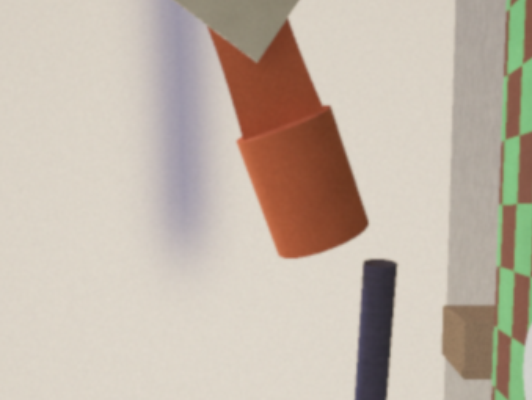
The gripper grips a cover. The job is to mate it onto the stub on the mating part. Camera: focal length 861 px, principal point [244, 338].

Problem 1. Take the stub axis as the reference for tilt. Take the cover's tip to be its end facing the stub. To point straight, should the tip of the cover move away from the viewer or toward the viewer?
toward
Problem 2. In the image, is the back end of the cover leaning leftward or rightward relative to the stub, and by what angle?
Leftward, 21.1°
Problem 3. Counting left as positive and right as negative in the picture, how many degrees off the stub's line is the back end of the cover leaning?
21.1°
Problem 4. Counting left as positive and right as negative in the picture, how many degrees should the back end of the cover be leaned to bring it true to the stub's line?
-21.1°
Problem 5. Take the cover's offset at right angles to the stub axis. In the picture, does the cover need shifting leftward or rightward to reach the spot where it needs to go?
It needs shifting rightward.
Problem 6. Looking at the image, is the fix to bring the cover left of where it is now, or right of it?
The fix is to bring it right.
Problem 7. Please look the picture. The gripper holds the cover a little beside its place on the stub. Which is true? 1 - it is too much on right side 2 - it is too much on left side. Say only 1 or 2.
2
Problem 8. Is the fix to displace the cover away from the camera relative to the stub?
No
